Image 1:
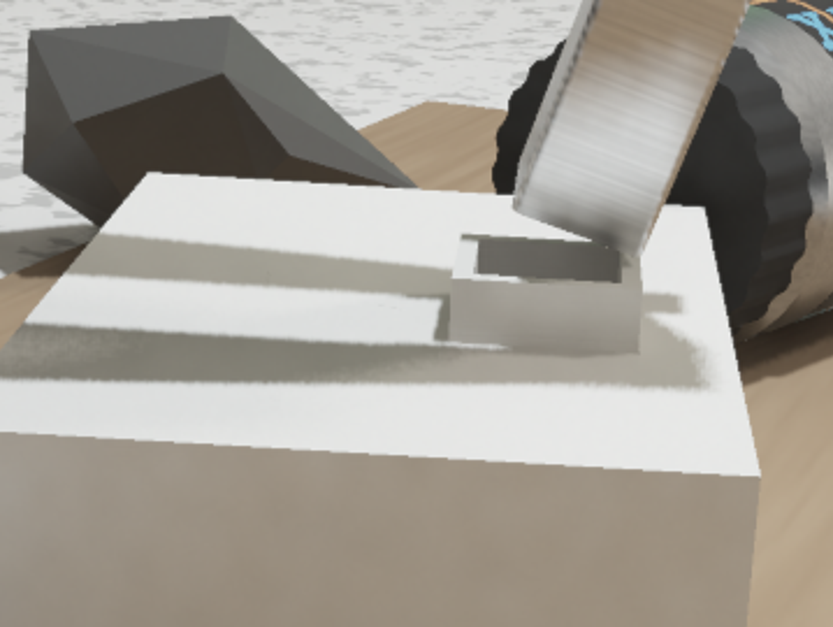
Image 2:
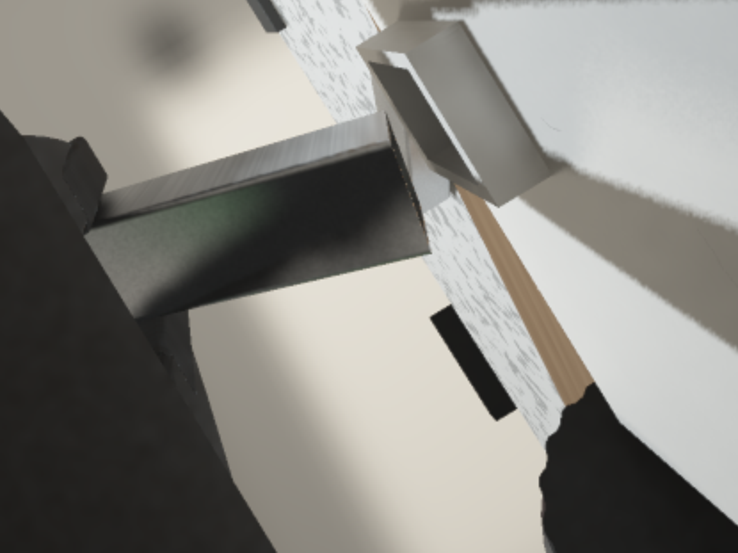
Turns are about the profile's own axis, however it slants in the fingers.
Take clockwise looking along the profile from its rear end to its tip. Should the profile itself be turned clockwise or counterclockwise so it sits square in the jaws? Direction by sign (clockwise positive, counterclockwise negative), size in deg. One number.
2
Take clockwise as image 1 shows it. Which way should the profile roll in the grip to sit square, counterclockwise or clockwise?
clockwise
